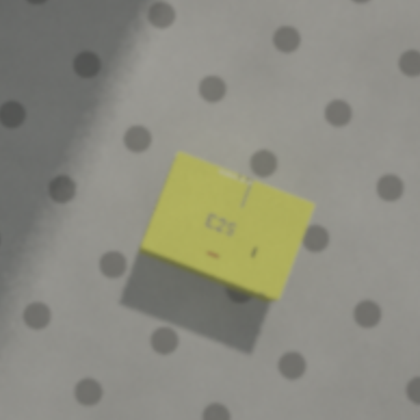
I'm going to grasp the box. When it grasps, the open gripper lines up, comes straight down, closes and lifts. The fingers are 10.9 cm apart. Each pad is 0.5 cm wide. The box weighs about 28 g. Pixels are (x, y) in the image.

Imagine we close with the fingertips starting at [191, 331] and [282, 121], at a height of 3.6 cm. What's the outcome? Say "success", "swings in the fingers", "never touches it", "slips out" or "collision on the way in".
never touches it
